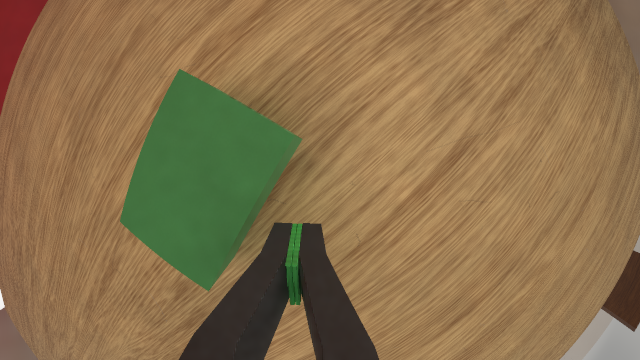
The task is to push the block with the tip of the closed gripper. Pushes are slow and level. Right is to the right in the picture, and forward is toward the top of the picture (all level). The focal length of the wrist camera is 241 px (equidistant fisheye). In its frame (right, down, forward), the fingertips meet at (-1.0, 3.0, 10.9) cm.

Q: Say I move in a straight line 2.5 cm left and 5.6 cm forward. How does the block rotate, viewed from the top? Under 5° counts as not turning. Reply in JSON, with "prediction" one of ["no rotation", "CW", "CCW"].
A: {"prediction": "CCW"}

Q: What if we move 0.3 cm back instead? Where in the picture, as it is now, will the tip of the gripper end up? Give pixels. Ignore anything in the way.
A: (298, 248)

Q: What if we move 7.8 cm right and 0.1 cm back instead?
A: (452, 240)

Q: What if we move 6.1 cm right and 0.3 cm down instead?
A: (420, 237)
